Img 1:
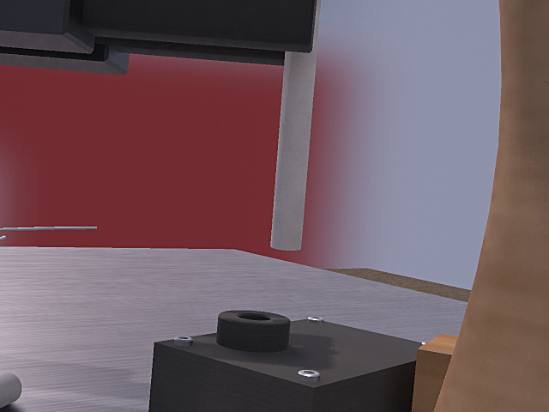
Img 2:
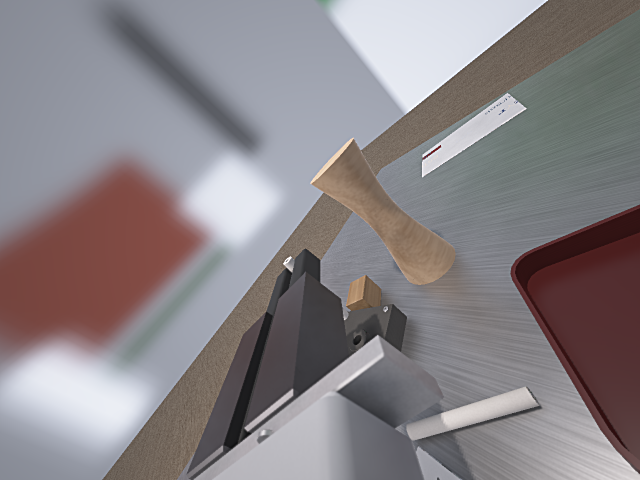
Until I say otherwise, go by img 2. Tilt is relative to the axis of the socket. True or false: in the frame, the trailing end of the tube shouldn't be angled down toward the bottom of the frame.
False
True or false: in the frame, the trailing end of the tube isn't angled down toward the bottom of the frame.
True
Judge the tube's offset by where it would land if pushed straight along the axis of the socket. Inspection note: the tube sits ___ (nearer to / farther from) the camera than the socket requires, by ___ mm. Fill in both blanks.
Farther from, 3.5 mm
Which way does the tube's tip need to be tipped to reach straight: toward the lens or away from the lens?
Toward the lens, by 3°.
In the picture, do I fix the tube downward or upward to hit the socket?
Fix it downward in the picture.
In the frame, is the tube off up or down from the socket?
up
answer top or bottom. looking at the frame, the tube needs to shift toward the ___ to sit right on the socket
bottom
